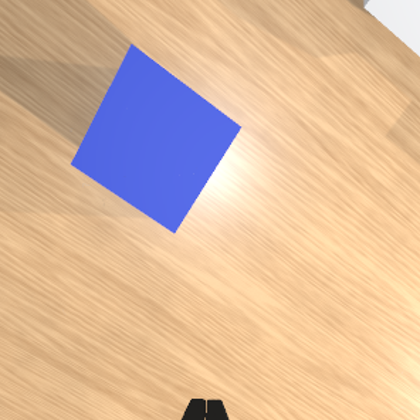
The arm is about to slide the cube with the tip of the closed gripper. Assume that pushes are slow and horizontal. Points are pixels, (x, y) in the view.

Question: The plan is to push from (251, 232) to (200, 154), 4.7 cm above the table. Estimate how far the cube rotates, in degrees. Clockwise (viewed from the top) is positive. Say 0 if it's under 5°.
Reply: -19
